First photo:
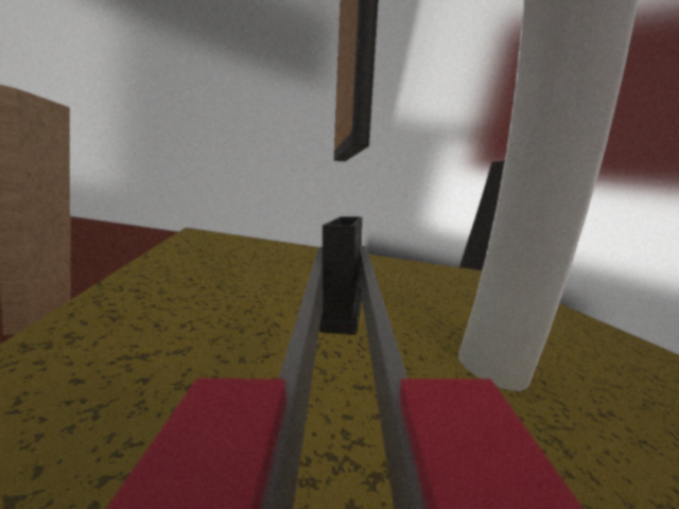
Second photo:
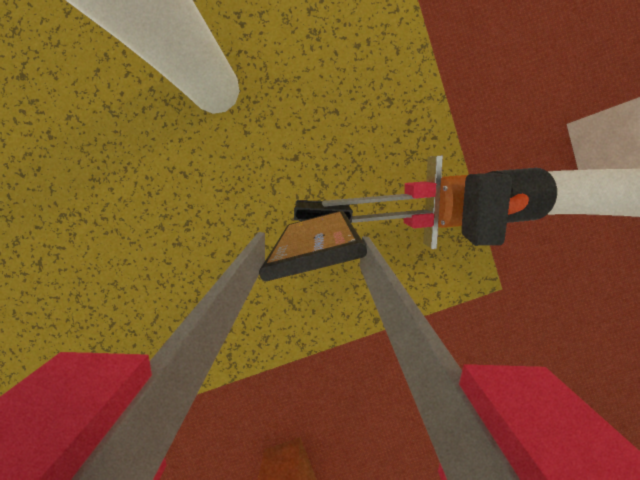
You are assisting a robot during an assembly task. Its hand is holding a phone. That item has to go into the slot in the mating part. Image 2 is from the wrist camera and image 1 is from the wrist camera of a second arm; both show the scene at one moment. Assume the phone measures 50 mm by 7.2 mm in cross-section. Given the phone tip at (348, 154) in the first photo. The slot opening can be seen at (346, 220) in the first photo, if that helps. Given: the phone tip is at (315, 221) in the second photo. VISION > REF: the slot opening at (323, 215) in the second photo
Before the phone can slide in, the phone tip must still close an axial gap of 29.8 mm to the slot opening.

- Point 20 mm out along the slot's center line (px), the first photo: (346, 175)
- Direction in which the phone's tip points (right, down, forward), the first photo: [-0.05, 0.98, 0.19]
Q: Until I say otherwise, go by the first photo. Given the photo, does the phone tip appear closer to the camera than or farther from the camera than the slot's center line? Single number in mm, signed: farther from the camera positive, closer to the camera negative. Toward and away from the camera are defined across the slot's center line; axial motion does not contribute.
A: 7.1
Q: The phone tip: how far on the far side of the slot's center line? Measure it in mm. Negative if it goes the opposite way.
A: 7.1
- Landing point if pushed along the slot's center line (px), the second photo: (315, 214)
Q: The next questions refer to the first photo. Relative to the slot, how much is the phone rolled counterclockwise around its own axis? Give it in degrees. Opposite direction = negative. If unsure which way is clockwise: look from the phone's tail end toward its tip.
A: 17
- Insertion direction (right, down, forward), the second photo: [-0.01, -0.28, 0.96]
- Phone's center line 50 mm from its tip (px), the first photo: (354, 33)
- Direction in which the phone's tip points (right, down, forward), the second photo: [0.00, -0.24, 0.97]
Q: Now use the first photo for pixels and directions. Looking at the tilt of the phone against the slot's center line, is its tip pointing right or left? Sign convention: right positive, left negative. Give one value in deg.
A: -2
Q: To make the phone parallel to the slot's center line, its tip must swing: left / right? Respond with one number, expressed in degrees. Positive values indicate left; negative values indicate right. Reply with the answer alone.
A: -2
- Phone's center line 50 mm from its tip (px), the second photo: (314, 235)
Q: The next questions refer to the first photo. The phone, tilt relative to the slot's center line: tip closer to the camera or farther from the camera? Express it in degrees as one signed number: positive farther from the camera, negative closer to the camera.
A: 0
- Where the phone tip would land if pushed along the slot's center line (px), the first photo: (347, 219)
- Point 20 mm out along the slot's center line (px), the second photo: (323, 219)
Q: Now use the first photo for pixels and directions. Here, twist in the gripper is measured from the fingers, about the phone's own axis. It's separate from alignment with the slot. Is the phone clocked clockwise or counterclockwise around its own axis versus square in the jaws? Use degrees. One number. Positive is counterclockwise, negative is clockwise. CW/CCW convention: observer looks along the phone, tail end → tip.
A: 17
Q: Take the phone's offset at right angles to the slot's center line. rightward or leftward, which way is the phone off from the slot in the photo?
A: rightward
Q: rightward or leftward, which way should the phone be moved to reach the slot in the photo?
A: leftward
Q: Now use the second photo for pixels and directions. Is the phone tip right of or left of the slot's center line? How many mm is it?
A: Left, 7.1 mm
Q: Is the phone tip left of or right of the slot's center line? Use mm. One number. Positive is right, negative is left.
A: -7.1
